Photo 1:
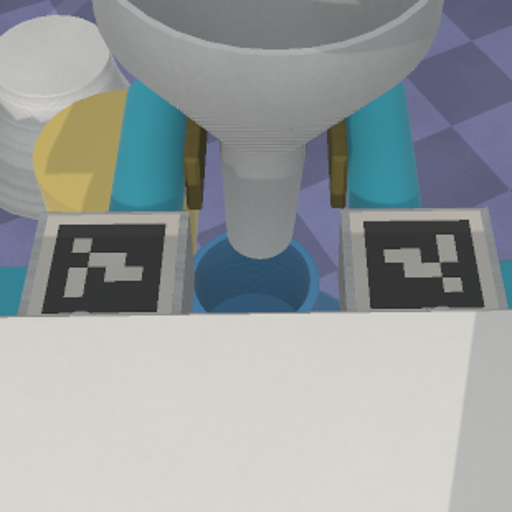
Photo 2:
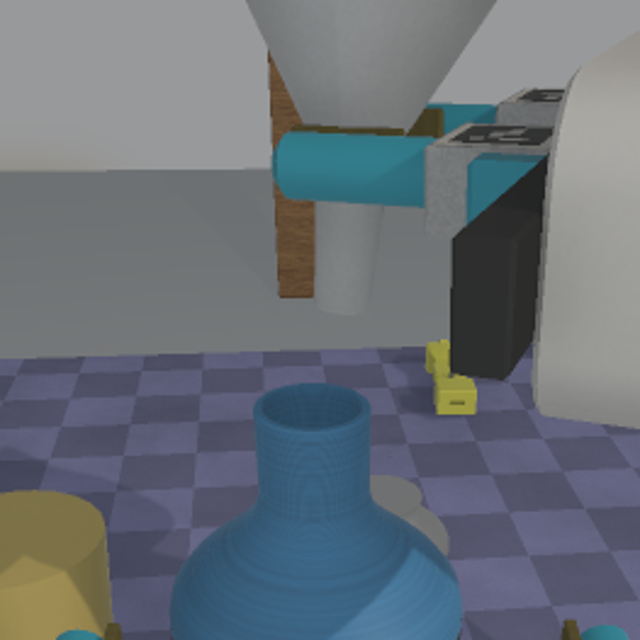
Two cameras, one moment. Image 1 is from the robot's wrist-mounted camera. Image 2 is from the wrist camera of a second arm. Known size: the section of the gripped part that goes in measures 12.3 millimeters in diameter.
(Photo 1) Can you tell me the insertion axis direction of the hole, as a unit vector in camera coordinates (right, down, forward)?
[-0.02, 0.76, 0.65]

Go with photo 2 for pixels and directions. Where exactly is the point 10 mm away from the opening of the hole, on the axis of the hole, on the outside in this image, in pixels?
(310, 355)

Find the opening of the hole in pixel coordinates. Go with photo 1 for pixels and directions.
(252, 279)

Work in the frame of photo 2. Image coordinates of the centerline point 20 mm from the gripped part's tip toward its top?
(351, 184)

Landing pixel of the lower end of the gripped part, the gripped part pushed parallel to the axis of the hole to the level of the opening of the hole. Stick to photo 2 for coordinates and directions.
(342, 408)

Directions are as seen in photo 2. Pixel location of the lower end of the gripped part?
(342, 304)

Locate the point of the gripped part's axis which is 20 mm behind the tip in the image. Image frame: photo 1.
(263, 146)

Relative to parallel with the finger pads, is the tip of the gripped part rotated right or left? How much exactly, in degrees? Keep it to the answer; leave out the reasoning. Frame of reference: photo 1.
2 degrees left

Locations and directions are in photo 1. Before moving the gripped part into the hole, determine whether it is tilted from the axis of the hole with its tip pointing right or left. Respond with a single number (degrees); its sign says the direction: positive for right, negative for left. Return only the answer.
-1

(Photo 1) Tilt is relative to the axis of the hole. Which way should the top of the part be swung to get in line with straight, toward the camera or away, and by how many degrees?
Away from the camera, 4°

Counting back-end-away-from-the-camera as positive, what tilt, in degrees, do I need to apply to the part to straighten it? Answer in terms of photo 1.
4 degrees

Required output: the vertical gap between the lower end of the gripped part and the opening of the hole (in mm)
19.6

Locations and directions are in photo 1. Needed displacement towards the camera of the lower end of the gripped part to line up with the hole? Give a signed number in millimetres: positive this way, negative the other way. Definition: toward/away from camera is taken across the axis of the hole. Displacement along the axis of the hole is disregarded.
-5.7

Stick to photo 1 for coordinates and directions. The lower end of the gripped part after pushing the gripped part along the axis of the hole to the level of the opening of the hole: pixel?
(260, 308)

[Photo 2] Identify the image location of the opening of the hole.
(312, 405)

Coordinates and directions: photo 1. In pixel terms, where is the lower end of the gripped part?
(259, 230)

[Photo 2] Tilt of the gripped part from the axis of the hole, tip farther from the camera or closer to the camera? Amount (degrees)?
0 degrees
